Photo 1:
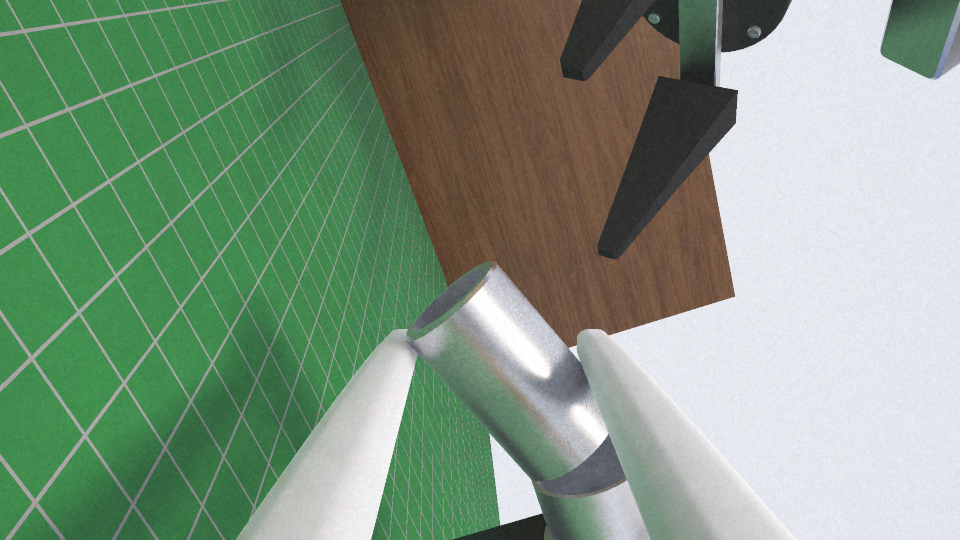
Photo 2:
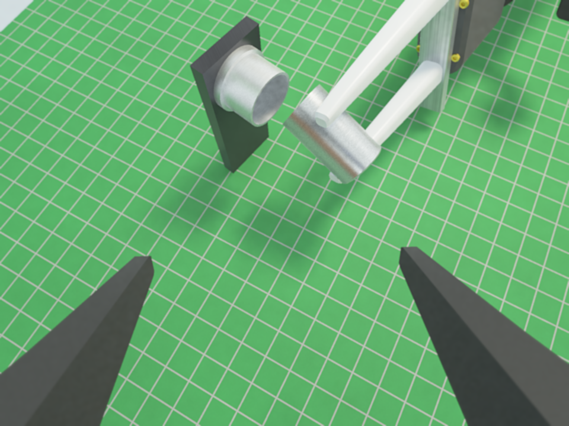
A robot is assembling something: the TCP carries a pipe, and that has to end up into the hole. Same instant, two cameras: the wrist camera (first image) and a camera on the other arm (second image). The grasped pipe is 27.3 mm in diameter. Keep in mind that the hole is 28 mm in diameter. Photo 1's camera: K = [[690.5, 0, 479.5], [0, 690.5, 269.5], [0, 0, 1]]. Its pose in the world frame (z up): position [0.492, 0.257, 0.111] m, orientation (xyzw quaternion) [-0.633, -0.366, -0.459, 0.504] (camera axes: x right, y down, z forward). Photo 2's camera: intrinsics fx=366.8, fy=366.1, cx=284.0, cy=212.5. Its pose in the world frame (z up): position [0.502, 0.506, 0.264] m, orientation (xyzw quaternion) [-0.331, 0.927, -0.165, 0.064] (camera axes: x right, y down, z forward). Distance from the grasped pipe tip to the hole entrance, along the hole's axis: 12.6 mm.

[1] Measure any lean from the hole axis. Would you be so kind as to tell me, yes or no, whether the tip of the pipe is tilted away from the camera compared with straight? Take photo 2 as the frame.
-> No
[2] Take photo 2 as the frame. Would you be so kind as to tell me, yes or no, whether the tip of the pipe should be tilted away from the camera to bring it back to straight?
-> Yes
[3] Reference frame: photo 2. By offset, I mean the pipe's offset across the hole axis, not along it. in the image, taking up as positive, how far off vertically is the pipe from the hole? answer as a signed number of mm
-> +7 mm
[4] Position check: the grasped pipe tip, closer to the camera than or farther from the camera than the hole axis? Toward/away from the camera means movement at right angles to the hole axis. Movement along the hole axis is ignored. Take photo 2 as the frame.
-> farther
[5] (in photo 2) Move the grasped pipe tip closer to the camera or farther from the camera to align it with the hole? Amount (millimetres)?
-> 6 mm closer
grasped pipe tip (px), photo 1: [570, 437]
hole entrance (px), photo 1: [587, 462]
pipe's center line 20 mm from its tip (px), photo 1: [518, 377]
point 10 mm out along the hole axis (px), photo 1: [576, 427]
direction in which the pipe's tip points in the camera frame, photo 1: [0.64, 0.75, 0.18]
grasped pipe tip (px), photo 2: [300, 104]
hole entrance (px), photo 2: [270, 100]
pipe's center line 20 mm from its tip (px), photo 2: [328, 132]
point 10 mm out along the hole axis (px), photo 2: [285, 110]
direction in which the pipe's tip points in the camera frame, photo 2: [-0.72, -0.68, -0.13]
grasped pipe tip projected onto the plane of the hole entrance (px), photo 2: [281, 92]
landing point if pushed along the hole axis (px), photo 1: [584, 482]
